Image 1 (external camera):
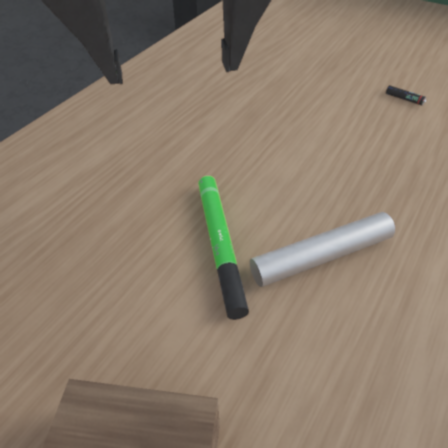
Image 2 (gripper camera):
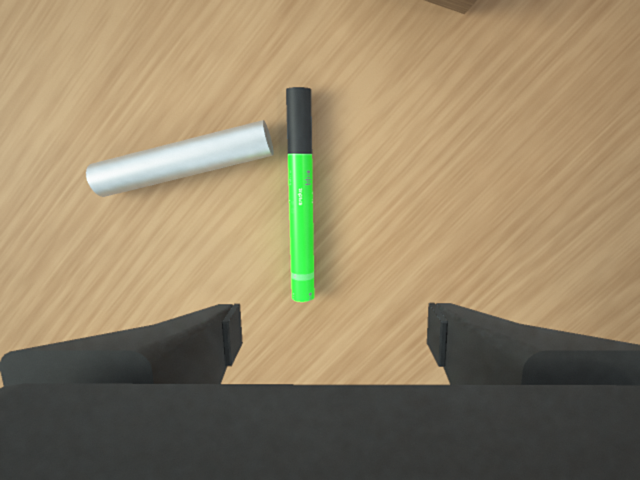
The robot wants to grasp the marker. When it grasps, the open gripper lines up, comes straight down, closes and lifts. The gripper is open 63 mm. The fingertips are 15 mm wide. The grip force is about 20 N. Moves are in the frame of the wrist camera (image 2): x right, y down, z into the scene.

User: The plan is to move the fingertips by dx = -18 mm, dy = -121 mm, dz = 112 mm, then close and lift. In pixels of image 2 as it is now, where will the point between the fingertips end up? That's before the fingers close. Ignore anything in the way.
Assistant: [299, 94]

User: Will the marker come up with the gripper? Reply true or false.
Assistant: true
